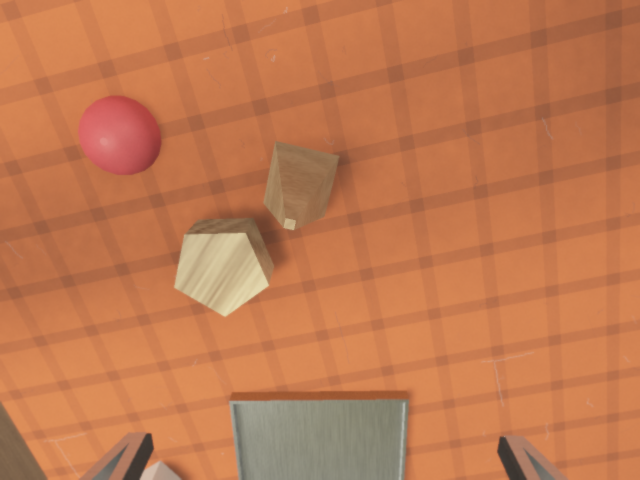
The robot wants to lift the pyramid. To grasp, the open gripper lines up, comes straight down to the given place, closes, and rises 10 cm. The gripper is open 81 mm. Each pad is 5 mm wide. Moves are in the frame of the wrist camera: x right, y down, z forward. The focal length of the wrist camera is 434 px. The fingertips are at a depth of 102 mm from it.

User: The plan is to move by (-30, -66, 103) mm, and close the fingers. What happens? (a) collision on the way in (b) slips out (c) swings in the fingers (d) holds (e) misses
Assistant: e
